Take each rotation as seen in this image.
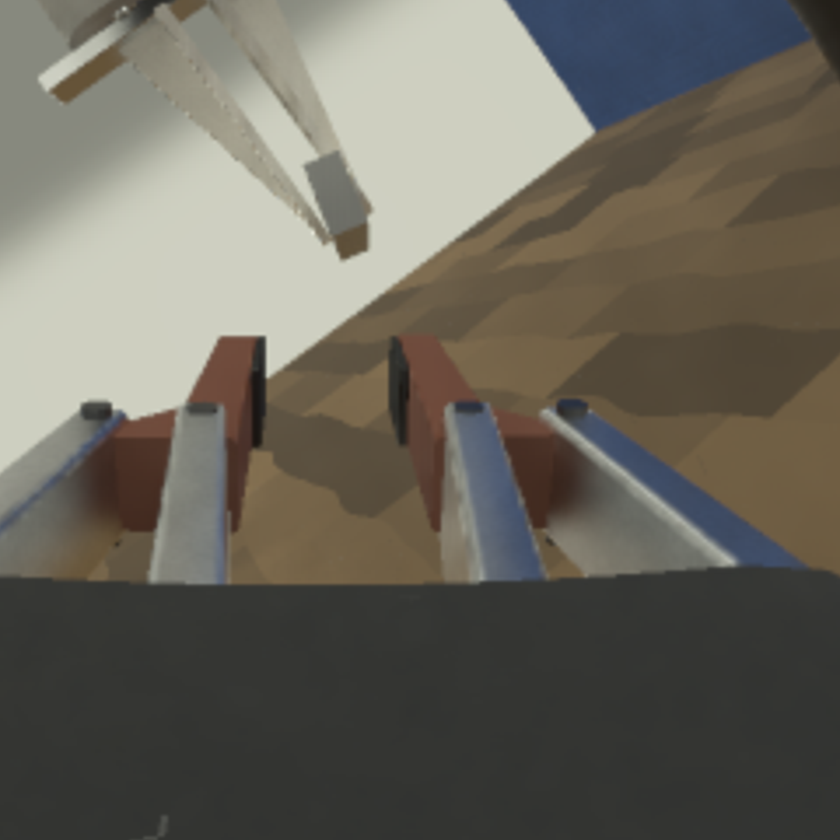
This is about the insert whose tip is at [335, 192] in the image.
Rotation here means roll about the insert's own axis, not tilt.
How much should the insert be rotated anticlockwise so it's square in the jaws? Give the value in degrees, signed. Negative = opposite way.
13
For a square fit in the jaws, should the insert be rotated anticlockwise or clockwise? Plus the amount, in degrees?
Anticlockwise, 13 degrees
